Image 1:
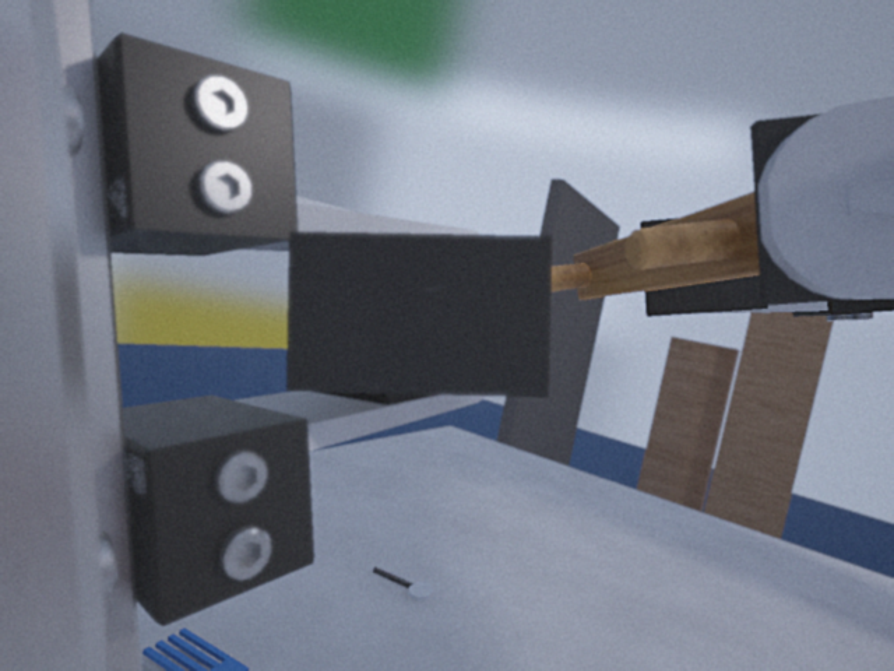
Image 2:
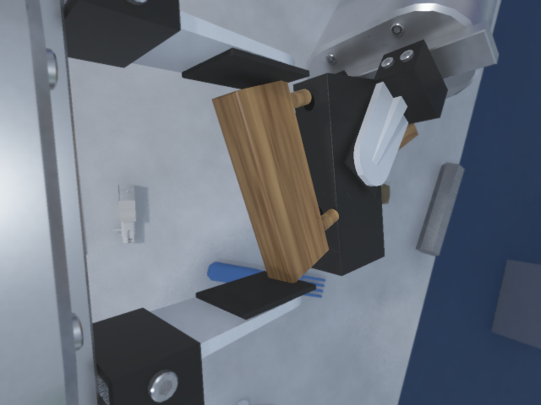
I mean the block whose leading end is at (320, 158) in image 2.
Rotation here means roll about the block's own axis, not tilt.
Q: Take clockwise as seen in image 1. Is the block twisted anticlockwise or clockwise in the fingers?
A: Clockwise

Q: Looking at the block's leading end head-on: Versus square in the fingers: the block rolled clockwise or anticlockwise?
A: Clockwise

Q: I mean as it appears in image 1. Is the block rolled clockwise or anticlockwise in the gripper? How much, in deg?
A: Clockwise, 2°
